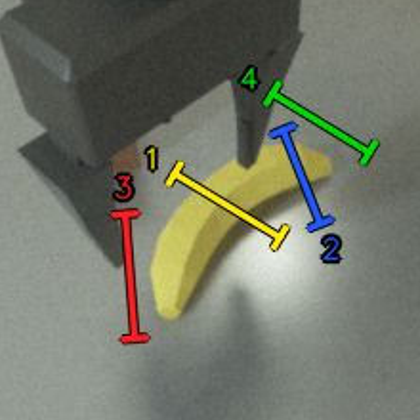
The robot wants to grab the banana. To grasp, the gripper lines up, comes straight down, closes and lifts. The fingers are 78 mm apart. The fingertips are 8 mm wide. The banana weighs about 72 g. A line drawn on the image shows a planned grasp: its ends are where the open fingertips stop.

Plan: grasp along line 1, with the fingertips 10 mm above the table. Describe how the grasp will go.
It's held firmly, and lifts cleanly.
